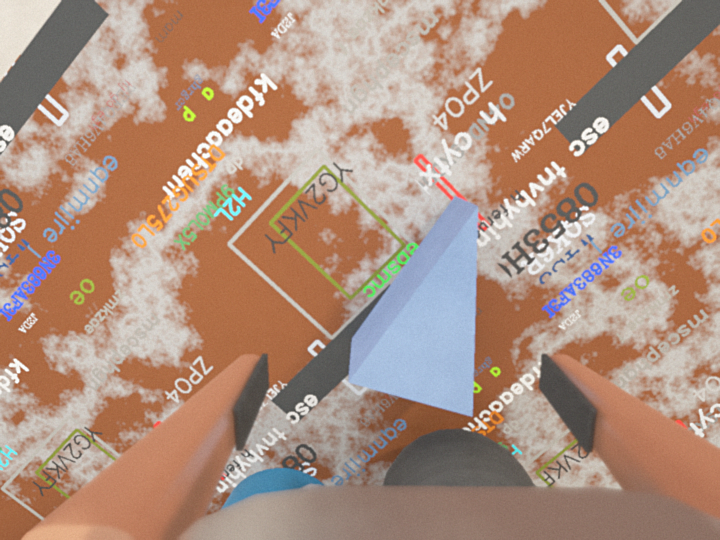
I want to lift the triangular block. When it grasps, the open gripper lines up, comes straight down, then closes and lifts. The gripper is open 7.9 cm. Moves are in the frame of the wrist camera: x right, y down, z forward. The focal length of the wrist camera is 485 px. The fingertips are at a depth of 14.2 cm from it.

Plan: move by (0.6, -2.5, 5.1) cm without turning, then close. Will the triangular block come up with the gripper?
Yes.

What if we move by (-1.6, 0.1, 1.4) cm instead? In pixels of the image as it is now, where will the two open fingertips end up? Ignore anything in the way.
(227, 365) and (472, 365)

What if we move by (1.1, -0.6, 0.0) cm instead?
(305, 350) and (576, 350)

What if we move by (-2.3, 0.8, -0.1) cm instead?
(189, 397) and (460, 397)

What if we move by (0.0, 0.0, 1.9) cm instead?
(279, 358) and (518, 359)
